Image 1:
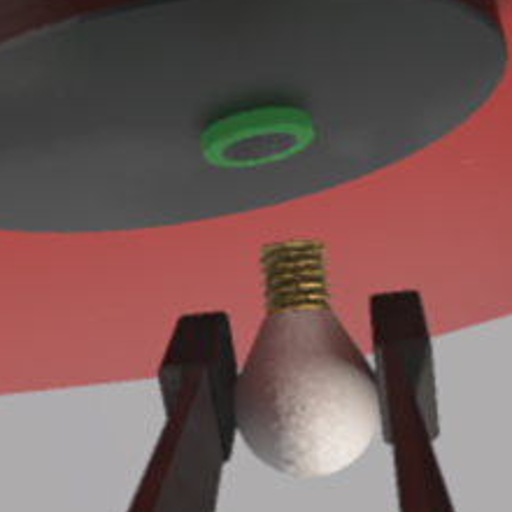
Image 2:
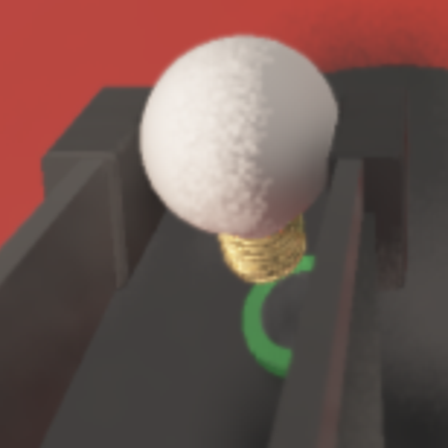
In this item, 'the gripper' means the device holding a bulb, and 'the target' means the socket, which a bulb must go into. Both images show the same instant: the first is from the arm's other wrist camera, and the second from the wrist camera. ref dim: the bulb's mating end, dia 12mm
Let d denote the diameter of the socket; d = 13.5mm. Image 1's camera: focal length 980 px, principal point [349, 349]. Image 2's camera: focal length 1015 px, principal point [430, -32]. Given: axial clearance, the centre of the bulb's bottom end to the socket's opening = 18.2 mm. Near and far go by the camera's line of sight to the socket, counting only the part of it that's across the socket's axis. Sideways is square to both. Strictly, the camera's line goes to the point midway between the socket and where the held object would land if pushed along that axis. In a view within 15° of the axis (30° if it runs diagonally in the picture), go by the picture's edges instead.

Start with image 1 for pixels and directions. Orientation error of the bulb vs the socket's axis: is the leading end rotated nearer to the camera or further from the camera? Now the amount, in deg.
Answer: 1° nearer
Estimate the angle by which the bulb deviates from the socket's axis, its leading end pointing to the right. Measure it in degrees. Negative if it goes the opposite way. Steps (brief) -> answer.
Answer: Leading end at [291, 246]
30 mm back along its center line: [309, 421]
If it were straight, that would be at [329, 417]
The difference has a component of 20.2 px to the left
At about 5.94 px/mm, that's 20.2 / 5.94 = 3.4 mm
Its back end leans asin(3.4 / 30) = 7° that way, so its leading end points to the right
Answer: +7
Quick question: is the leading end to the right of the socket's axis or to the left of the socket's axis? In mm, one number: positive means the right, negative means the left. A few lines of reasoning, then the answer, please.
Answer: Leading end at [291, 246], socket at [259, 147]
Gap along the axis ≈ 18.2 mm
Pushed straight in, it lands at [269, 145]
Its miss has a component of 9.8 px to the right
Scale that way ≈ 5.79 px/mm
Offset = 9.8 / 5.79 = 1.7 mm
Answer: +1.7
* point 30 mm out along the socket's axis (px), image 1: [296, 315]
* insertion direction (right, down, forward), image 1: [-0.22, -0.97, 0.10]
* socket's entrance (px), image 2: [302, 309]
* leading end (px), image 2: [265, 248]
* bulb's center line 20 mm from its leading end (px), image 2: [248, 166]
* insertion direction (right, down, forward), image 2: [0.11, 0.72, 0.68]
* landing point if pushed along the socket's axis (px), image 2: [291, 309]
